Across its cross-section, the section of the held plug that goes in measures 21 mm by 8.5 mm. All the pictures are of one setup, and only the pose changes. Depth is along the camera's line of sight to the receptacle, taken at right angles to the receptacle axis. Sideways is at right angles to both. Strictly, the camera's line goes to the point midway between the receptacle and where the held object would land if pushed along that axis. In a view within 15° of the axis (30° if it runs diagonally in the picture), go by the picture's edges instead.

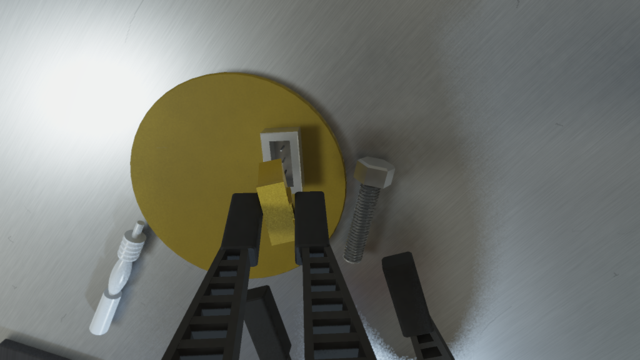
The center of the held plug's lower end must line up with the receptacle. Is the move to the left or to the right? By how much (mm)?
1.8 mm left
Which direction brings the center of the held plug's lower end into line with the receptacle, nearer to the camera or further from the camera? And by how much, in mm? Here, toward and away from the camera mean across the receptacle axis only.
0.9 mm nearer
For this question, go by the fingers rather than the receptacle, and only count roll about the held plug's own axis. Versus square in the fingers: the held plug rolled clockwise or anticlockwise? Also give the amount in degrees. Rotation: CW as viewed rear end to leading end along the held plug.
10° anticlockwise
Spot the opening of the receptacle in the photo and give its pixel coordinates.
(281, 164)
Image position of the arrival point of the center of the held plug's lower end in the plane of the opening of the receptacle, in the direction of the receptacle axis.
(284, 167)
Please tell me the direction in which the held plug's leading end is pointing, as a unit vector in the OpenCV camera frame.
[-0.12, -0.39, 0.91]

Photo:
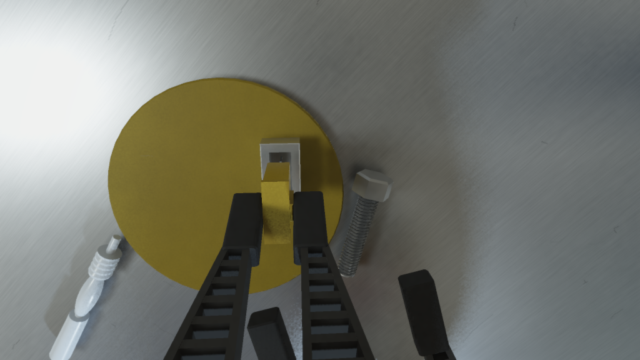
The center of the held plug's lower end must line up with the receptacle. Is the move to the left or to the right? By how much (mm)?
0.1 mm left
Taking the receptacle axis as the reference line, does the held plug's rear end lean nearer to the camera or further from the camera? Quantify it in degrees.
0°
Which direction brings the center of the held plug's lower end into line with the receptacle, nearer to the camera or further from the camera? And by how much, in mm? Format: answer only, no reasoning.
0.1 mm nearer
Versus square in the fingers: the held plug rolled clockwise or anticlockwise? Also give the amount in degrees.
0°
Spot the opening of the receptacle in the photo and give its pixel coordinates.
(281, 176)
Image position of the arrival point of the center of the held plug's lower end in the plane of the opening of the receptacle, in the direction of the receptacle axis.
(281, 176)
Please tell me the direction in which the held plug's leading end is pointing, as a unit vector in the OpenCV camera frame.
[-0.05, -0.32, 0.95]

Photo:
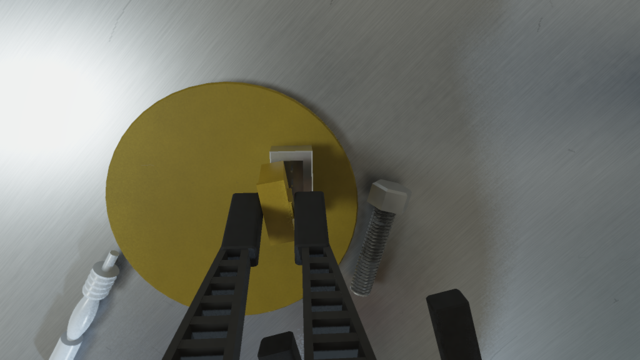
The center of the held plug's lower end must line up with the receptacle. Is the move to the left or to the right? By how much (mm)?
5.6 mm right
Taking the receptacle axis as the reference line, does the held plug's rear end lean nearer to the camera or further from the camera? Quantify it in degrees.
2° further
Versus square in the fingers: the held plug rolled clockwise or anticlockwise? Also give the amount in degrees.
9° anticlockwise
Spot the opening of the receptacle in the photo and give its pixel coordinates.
(292, 187)
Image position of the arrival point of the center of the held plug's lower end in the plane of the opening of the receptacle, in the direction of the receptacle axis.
(277, 186)
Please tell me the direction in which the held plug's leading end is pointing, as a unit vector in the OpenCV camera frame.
[-0.09, -0.33, 0.94]

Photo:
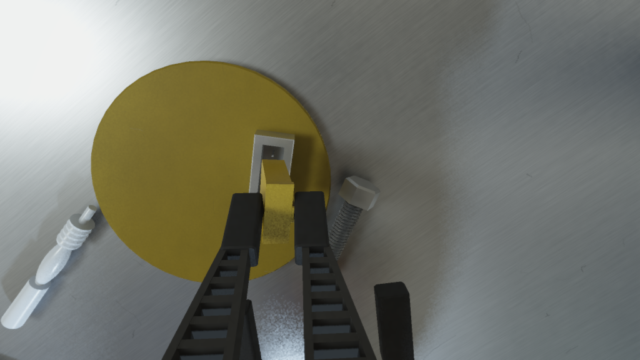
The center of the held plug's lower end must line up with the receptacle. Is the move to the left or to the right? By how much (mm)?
1.4 mm left
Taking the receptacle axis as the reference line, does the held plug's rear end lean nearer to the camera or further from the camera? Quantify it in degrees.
3° further
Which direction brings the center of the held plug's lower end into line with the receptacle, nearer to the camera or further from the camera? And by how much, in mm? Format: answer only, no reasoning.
1.2 mm nearer
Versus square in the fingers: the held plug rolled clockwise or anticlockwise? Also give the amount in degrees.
7° clockwise
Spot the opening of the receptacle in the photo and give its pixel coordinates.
(270, 170)
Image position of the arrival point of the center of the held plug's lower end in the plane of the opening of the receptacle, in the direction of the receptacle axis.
(273, 173)
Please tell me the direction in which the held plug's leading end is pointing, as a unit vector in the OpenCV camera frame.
[-0.20, -0.39, 0.90]

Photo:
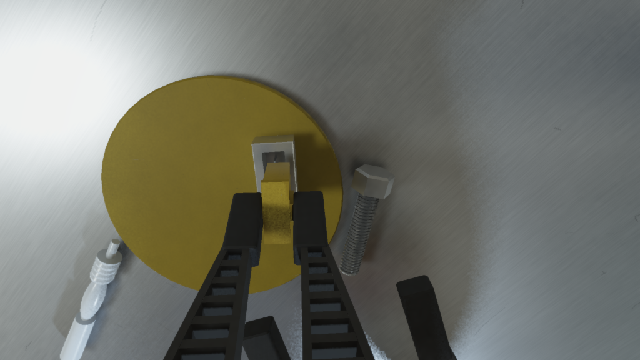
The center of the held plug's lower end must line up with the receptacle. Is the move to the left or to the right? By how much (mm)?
2.5 mm left
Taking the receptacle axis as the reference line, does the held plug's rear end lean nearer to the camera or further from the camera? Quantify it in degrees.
3° nearer
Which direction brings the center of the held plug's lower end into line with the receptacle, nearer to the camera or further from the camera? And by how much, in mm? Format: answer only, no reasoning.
1.2 mm nearer
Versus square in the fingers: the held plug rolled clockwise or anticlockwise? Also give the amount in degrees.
0°
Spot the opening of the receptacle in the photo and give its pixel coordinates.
(275, 176)
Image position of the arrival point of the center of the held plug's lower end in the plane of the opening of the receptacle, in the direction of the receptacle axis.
(281, 180)
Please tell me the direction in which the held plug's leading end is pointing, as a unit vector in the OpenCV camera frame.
[-0.05, -0.32, 0.94]
